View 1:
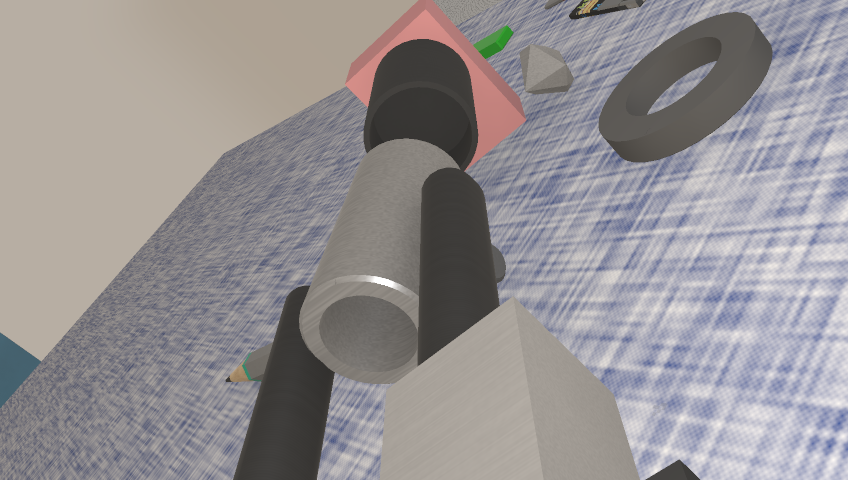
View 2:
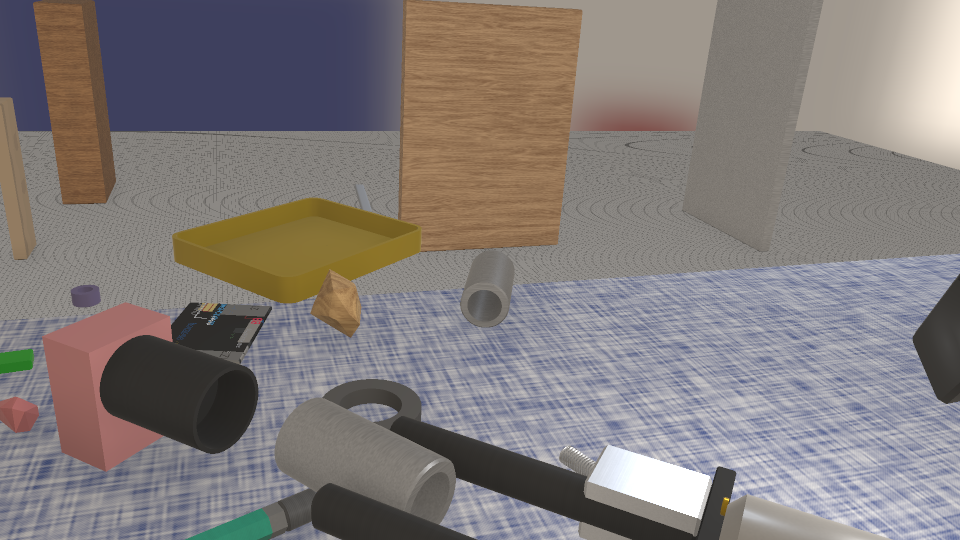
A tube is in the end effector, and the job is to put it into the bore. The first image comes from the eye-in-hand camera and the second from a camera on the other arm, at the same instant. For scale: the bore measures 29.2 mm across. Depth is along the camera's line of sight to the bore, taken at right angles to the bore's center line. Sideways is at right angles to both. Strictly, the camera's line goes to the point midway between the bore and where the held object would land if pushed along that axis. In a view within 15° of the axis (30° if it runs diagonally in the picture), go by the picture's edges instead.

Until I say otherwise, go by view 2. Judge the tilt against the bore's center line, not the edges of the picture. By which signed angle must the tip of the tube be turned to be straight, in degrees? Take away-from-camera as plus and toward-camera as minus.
-7.4°
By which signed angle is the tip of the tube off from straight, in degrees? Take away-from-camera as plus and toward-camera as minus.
+7.4°
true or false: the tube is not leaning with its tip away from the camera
false
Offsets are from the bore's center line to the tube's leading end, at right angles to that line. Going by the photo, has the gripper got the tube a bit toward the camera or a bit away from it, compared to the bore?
A bit toward the camera, 2.1 mm.
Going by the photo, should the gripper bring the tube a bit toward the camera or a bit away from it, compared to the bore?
A bit away from the camera, 2.1 mm.
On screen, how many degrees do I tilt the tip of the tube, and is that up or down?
6.3°, down
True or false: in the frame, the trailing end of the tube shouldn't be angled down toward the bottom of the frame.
True
